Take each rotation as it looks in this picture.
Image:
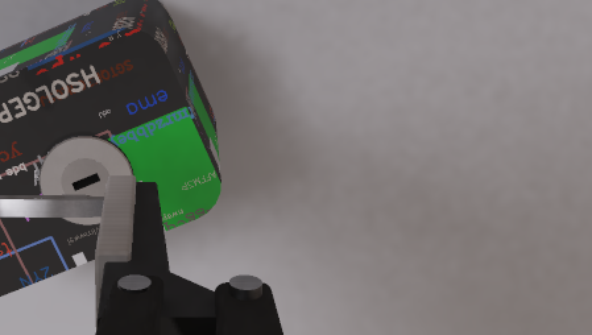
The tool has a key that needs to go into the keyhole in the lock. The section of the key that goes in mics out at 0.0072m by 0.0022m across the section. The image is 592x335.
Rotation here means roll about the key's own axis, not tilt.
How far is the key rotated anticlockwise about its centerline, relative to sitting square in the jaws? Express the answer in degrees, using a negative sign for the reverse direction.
-1
